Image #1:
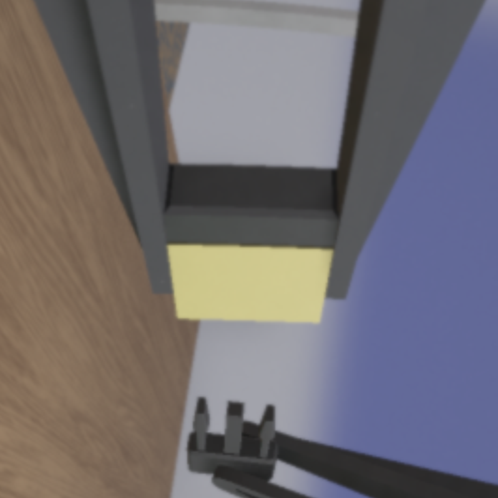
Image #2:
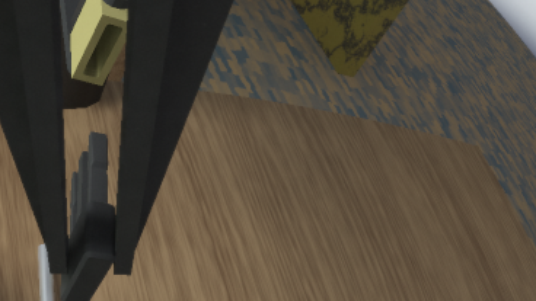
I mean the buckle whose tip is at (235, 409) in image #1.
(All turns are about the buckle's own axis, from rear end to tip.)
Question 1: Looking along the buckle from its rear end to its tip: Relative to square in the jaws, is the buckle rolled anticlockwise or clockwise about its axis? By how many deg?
16.0° clockwise
